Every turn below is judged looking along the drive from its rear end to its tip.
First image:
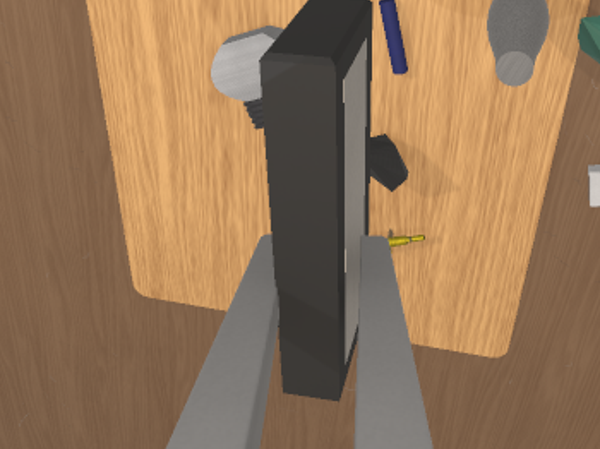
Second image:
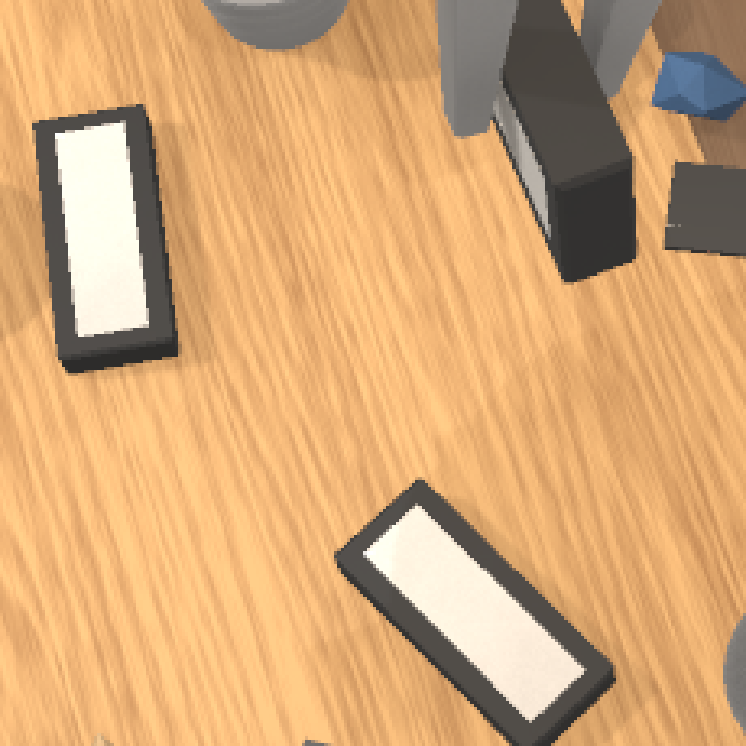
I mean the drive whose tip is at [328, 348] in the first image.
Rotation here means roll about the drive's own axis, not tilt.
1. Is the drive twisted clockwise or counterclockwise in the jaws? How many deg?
10° clockwise
